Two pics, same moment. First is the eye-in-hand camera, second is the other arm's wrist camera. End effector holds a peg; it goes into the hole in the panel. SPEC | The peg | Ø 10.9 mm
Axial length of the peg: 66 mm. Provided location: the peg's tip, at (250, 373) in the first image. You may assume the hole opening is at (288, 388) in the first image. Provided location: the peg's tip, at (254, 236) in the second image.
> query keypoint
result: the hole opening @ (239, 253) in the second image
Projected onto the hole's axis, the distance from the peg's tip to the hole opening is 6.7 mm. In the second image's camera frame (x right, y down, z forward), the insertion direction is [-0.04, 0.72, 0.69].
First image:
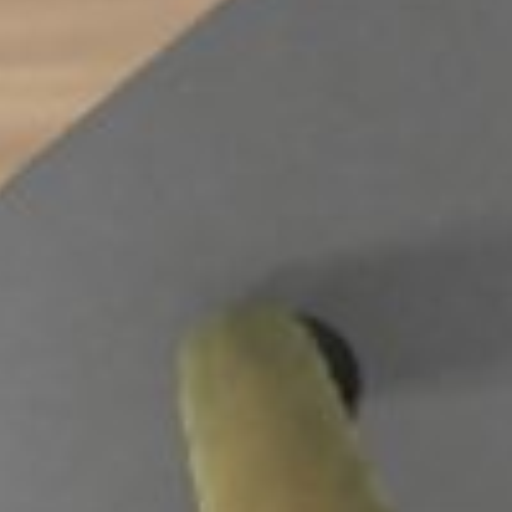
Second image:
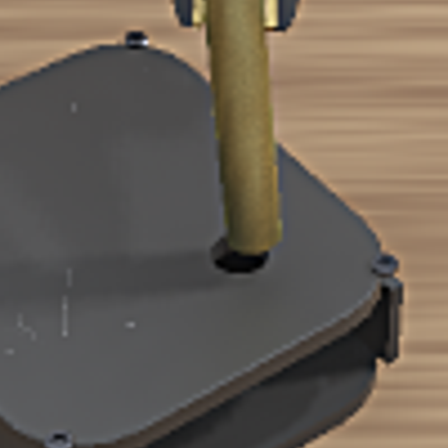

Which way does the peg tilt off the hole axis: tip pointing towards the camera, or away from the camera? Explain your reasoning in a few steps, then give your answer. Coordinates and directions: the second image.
If it were straight, the peg would be seen about 46° from end-on
It's seen about 53° from end-on
Its tail end leans 53 - 46 = 7° away from the camera, so its tip points towards the camera
Answer: Towards
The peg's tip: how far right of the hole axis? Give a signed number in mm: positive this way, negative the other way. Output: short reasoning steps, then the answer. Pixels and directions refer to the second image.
Tip at (254, 236), hole at (239, 253)
Gap along the axis ≈ 6.7 mm
Pushed straight in, it lands at (254, 260)
Its miss has a component of 14.7 px right
Scale that way ≈ 5.03 px/mm
Offset = 14.7 / 5.03 = 2.9 mm
Answer: +2.9
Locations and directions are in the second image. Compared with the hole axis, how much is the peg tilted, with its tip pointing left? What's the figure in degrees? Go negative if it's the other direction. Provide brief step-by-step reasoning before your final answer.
Tip at (254, 236)
50 mm back along its center line: (234, 13)
If it were straight, that would be at (251, 32)
The difference has a component of 16.8 px left
At about 5.63 px/mm, that's 16.8 / 5.63 = 3.0 mm
Its tail end leans asin(3.0 / 50) = 3° that way, so its tip points right
Answer: -3
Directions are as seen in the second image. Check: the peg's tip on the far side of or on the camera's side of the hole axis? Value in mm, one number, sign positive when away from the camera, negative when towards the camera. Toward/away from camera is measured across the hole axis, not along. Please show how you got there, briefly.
Tip at (254, 236), hole at (239, 253)
Gap along the axis ≈ 6.7 mm
Pushed straight in, it lands at (254, 260)
Its miss has a component of 7.8 px towards the camera
Scale that way ≈ 3.56 px/mm
Offset = 7.8 / 3.56 = 2.2 mm
Answer: -2.2
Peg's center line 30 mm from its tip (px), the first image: (286, 494)
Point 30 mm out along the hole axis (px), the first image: (299, 449)
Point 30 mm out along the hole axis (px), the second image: (237, 139)
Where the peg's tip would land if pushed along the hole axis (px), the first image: (249, 363)
